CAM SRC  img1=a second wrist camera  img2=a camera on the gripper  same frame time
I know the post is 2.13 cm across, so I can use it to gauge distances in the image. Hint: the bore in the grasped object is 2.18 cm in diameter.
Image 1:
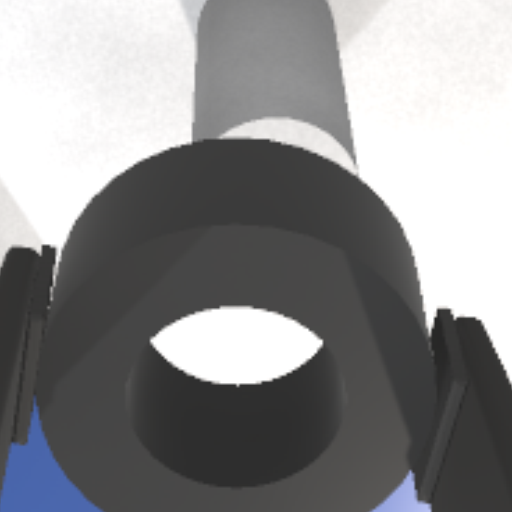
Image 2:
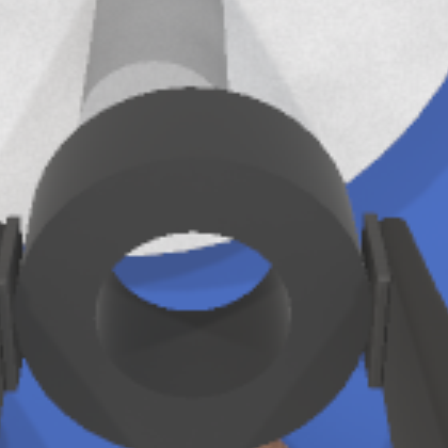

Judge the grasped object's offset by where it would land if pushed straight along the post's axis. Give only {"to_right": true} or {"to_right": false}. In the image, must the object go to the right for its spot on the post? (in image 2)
{"to_right": false}

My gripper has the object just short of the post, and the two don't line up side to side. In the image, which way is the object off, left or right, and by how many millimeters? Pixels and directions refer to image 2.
Right, 5 mm

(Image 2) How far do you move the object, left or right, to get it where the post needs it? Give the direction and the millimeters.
5 mm left
